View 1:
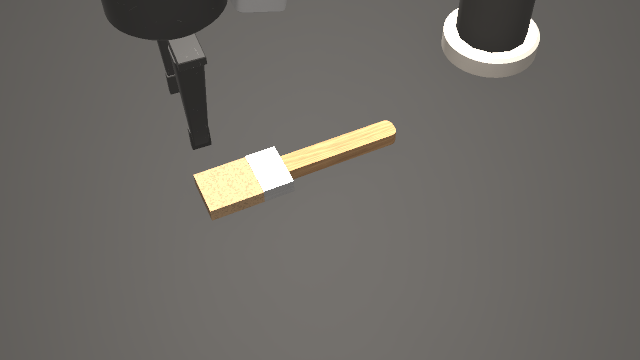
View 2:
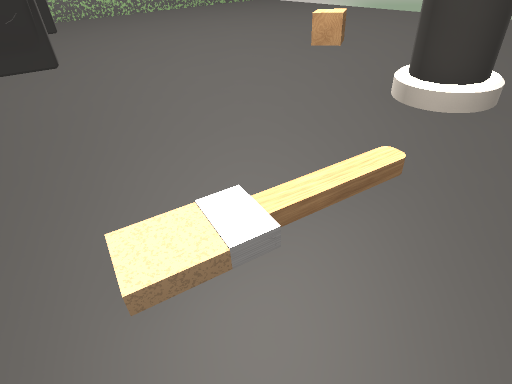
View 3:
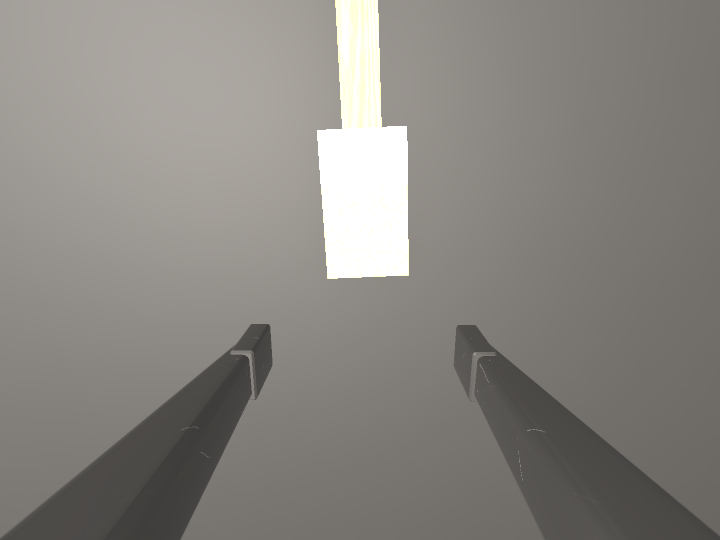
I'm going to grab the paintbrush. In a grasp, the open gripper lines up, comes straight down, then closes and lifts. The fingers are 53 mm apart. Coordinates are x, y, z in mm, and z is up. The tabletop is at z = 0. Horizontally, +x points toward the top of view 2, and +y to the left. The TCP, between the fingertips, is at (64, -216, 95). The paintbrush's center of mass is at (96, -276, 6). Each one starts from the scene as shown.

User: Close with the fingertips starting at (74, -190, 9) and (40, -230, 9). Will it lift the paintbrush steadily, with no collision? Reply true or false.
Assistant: false

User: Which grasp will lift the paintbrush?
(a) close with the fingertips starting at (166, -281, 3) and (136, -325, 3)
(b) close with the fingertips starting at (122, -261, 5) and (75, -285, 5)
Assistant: (b)

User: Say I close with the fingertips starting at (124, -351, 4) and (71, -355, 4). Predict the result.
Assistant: A finger hits the paintbrush on the way in.

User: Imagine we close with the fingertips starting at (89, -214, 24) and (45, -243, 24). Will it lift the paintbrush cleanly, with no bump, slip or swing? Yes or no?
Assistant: No

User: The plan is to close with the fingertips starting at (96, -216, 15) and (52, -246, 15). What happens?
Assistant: The fingers miss it, and close on air.

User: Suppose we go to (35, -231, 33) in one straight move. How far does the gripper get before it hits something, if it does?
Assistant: All the way
